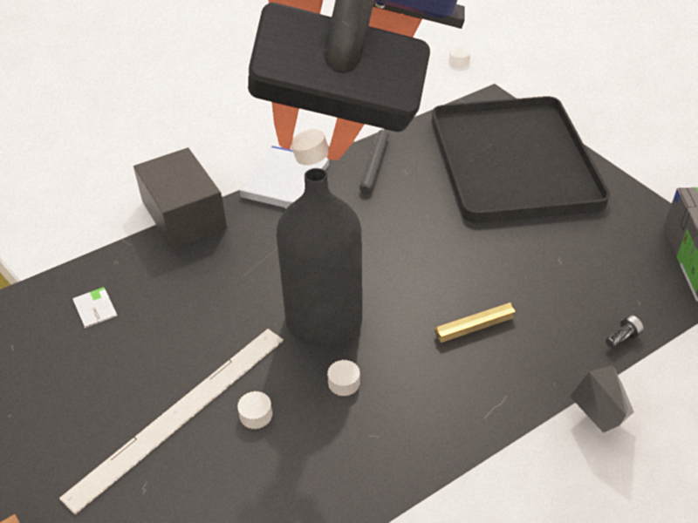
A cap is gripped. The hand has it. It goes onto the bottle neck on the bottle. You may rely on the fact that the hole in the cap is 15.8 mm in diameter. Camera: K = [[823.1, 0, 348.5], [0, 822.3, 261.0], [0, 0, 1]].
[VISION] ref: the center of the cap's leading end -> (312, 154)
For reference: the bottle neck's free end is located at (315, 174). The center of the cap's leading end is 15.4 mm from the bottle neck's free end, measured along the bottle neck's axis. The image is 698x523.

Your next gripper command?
Swing the cap's rear end 14° right and 4° towards the camera, pivoting on its bottom. Move the cap 1.0 mm right and 0.7 mm towards the camera. Then push it straight on.

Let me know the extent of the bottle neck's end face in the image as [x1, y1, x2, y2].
[303, 167, 327, 182]

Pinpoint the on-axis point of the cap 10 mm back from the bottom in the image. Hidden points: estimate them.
(308, 141)

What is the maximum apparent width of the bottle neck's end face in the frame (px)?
24 px

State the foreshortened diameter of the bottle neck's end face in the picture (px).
15 px

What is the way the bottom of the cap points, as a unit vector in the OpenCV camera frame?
[0.26, 0.72, 0.65]

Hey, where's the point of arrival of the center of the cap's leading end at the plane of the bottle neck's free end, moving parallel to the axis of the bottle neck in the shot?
(314, 174)

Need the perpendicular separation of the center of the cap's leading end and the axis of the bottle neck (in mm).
1.2 mm
